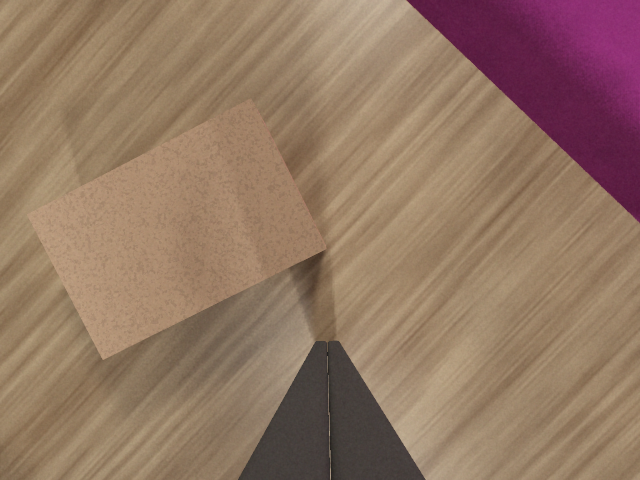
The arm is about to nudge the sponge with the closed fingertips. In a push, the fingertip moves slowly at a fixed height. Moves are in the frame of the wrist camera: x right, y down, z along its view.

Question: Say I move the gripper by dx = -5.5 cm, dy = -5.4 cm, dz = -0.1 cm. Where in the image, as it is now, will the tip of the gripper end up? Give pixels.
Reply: (215, 242)

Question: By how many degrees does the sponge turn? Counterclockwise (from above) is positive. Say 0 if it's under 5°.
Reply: 0
